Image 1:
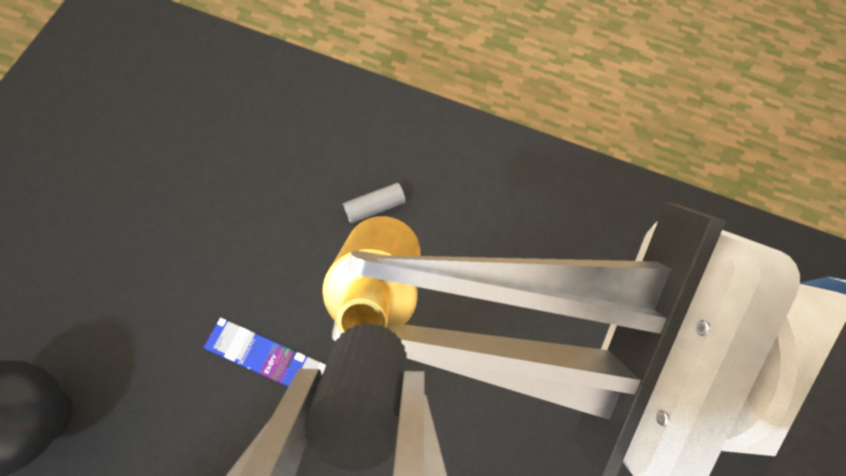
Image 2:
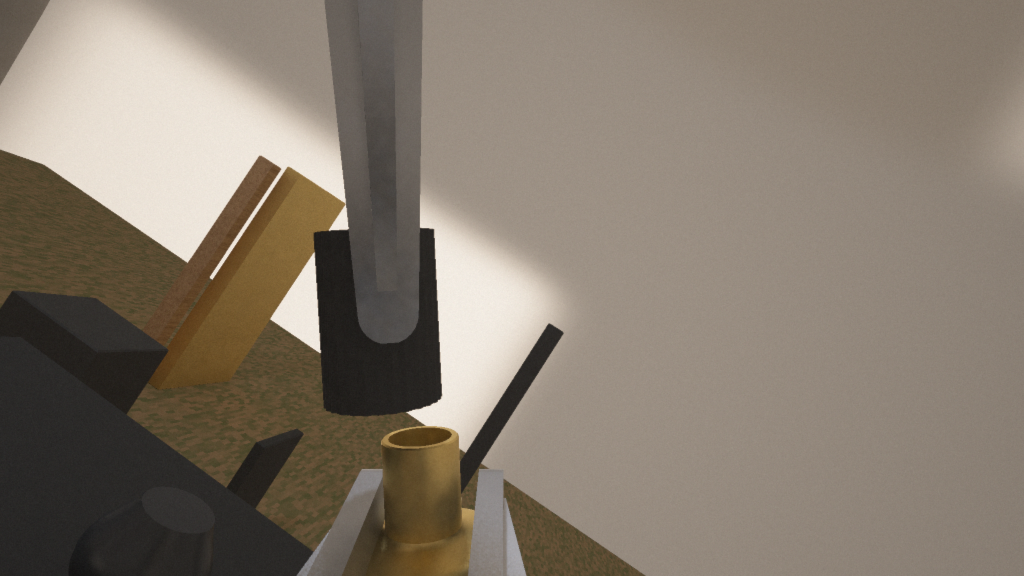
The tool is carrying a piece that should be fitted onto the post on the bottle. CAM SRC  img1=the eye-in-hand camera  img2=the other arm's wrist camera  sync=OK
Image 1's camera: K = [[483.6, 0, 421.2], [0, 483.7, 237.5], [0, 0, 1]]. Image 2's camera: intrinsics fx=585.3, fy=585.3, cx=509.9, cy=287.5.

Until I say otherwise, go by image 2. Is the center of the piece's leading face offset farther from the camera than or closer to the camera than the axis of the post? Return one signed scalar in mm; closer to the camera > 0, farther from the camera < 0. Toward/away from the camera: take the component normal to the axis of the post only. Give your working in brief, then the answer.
Image 2: leading end at (384, 400), post at (420, 436)
Image 1: leading end at (369, 357), post at (361, 322)
Let g be the gap along the axis, d the offset away from image 2's camera, and s the offset to the right in image 2
s ≈ -6.2 mm
In image 2 it looks 6.8 mm out along the axis: 0.96 g + 0.29 d + 0.01 s = 6.8
In image 1 it looks 4.8 mm across the axis (right is positive): -0.97 d - 0.24 s = 4.8
Solving: g = 8.2 mm, d = -3.4 mm
Answer: 3.4
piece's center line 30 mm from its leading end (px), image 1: (352, 431)
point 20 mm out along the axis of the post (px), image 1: (350, 359)
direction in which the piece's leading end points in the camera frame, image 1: [0.02, -0.29, 0.96]
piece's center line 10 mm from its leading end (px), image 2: (381, 344)
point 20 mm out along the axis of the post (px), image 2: (415, 330)
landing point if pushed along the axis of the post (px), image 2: (386, 445)
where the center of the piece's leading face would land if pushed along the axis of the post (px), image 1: (372, 342)
